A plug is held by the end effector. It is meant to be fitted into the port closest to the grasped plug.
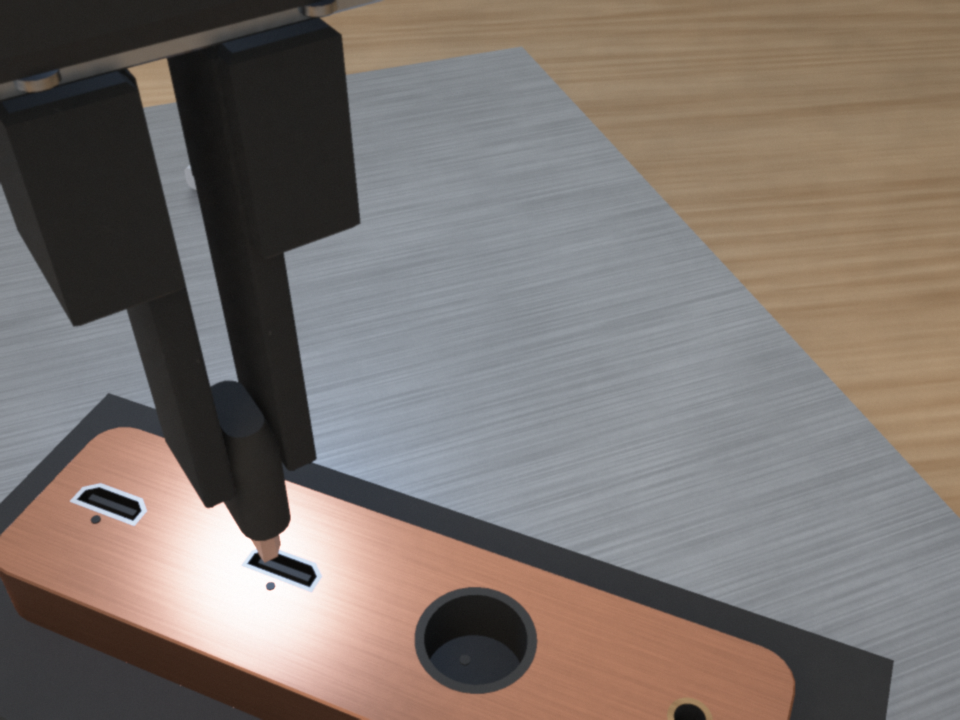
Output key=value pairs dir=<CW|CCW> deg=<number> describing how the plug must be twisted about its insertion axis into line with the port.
dir=CCW deg=34
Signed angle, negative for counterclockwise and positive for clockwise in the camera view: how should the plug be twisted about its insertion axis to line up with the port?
-34°
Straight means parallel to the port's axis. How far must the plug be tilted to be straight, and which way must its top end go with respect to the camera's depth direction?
3 degrees, top end away from the camera
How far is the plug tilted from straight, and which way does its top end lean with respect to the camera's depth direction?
3 degrees, top end toward the camera
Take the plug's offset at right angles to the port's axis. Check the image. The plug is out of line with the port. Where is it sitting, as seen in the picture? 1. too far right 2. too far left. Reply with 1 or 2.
2
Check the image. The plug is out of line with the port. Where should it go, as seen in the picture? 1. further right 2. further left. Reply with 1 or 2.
1
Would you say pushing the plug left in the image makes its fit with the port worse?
Yes
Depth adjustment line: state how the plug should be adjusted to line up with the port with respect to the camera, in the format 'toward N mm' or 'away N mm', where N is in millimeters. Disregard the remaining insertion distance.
toward 2 mm
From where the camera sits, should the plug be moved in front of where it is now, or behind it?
in front
